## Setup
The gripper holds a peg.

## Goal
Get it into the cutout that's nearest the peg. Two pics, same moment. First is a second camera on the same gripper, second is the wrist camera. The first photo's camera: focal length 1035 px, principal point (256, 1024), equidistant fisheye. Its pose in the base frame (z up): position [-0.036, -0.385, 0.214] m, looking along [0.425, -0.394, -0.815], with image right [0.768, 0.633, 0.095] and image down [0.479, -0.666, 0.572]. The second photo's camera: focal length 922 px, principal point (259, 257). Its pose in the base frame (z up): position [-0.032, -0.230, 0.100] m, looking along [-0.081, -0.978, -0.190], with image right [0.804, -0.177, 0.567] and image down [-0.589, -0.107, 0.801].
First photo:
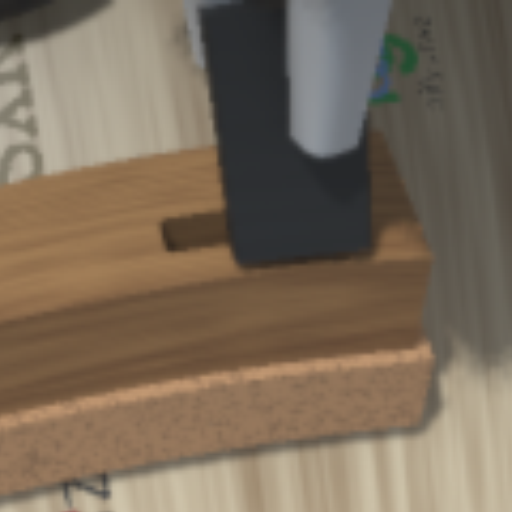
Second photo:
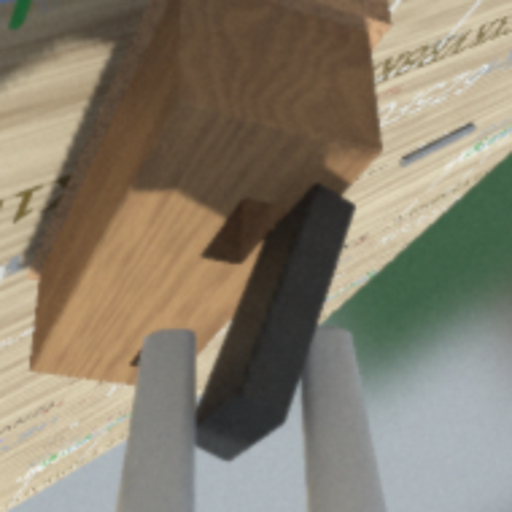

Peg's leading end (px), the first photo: (300, 245)
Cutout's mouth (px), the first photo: (229, 226)
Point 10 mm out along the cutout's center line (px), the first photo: (226, 173)
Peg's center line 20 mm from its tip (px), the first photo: (288, 106)
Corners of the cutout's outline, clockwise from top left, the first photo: (158, 219), (291, 201), (302, 235), (165, 254)
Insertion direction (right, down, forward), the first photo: [0.02, 0.02, 1.00]
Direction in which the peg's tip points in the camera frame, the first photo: [0.09, 0.36, 0.93]
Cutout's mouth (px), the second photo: (242, 233)
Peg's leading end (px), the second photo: (307, 224)
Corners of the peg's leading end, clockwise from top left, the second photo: (316, 181), (358, 206), (300, 263), (261, 241)
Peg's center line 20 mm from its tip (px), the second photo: (266, 338)
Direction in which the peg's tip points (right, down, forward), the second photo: [0.30, -0.75, 0.59]
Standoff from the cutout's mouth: 0.15 cm
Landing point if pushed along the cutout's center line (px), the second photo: (307, 215)
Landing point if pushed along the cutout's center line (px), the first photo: (299, 252)

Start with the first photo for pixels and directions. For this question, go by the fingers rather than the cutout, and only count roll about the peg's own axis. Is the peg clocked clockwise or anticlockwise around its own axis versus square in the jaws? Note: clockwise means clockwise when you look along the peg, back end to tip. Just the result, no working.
Clockwise

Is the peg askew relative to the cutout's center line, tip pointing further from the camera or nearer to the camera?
Nearer

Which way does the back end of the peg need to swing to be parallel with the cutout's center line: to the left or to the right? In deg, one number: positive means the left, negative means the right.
-4

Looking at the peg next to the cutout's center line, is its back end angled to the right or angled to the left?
Left

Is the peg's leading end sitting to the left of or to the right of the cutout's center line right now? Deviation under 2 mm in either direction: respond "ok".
Right

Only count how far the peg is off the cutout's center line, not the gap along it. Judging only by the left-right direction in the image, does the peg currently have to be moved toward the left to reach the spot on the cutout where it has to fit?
Yes

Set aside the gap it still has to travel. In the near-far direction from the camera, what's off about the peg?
It's too near the camera.

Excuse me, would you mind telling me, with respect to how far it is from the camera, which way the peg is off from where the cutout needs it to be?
Too near the camera
